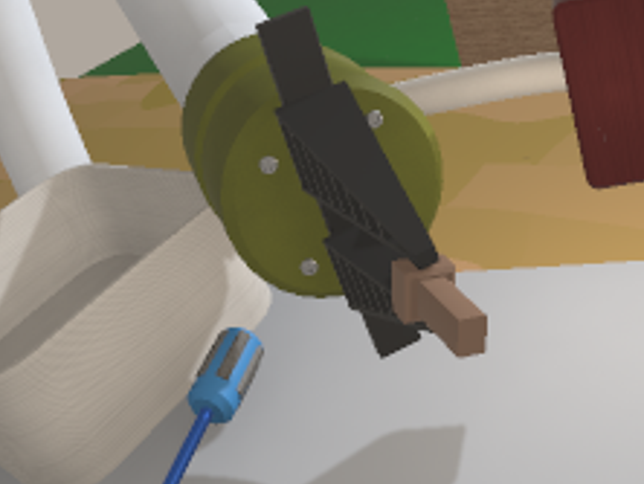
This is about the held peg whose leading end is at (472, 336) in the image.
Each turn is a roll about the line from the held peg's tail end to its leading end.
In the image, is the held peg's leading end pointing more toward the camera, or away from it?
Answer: Toward

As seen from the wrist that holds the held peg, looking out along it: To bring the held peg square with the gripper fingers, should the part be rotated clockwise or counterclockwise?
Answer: Clockwise

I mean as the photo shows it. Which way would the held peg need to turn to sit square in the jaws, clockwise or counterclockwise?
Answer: Counterclockwise
